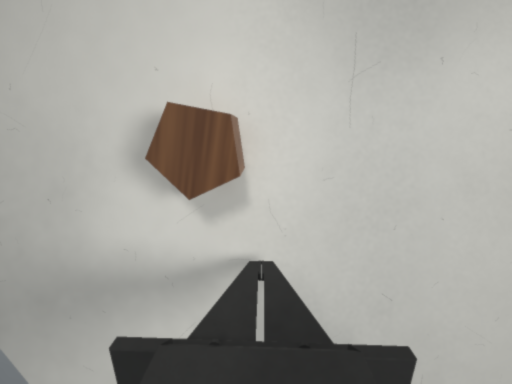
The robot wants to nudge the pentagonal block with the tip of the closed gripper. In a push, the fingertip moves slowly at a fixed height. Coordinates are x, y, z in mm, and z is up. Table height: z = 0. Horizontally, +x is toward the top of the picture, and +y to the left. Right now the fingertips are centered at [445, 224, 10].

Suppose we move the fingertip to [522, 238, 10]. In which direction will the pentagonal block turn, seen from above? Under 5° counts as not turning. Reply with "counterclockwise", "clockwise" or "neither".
counterclockwise

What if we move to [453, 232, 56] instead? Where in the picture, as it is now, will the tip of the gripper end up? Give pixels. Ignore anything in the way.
[244, 301]

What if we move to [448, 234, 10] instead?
[246, 259]
